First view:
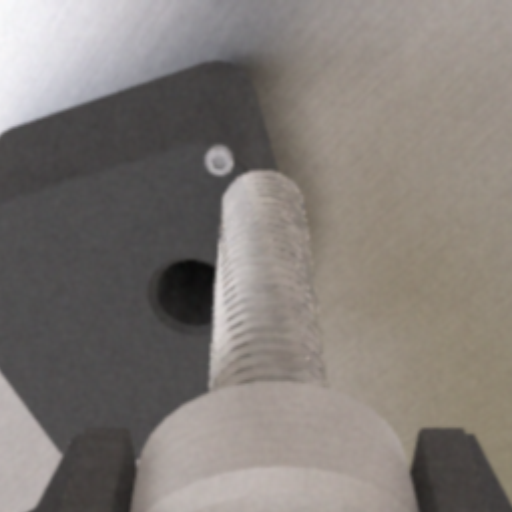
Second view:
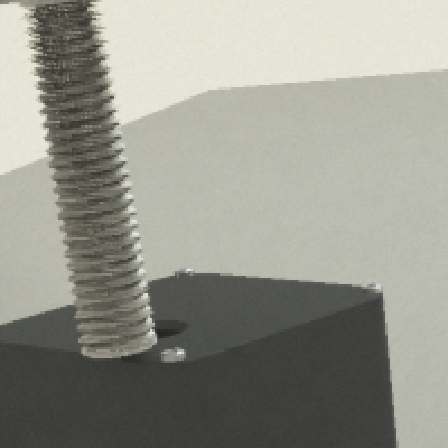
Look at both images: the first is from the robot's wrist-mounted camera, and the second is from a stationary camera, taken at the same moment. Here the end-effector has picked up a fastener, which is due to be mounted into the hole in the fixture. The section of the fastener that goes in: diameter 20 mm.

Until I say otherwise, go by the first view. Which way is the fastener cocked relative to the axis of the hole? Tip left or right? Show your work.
Tip at (262, 210)
50 mm back along its center line: (267, 333)
If it were straight, that would be at (259, 333)
The difference has a component of 7.6 px right
At about 5.47 px/mm, that's 7.6 / 5.47 = 1.4 mm
Its rear end leans asin(1.4 / 50) = 2° that way, so its tip points left
Final answer: Left

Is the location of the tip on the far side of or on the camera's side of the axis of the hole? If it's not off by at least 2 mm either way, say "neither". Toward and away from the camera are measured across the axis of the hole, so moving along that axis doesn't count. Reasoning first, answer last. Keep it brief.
The first view: tip at (262, 210), hole at (193, 297)
The second view: tip at (119, 348), hole at (145, 331)
Let g be the gap along the axis, d the offset away from the first view's camera, and s the offset to the right in the first view
s ≈ 15.0 mm
In the first view it looks -22.7 mm out along the axis: 0.53 g + 0.84 d - 0.07 s = -22.7
In the second view it looks -3.5 mm out along the axis: 0.98 g + 0.21 d - 0.06 s = -3.5
Solving: g = 3.3 mm, d = -27.9 mm
Final answer: Camera's side

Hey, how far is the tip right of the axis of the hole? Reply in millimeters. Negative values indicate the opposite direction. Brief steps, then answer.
Tip at (262, 210), hole at (193, 297)
Gap along the axis ≈ 3.1 mm
Pushed straight in, it lands at (263, 204)
Its miss has a component of 59.7 px right
Scale that way ≈ 3.99 px/mm
Offset = 59.7 / 3.99 = 15.0 mm
Final answer: 15.0

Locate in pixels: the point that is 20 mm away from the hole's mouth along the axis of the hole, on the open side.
(186, 341)

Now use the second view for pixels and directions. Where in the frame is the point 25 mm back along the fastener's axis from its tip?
(103, 252)

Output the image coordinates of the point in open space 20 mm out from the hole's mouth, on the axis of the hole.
(135, 259)

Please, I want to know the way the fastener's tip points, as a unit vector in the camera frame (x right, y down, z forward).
[0.13, 0.94, 0.32]

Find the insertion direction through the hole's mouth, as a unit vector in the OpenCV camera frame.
[0.10, 0.95, 0.30]

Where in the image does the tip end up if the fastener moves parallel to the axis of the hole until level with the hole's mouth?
(121, 360)

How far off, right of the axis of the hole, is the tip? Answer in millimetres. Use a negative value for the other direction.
-7.4
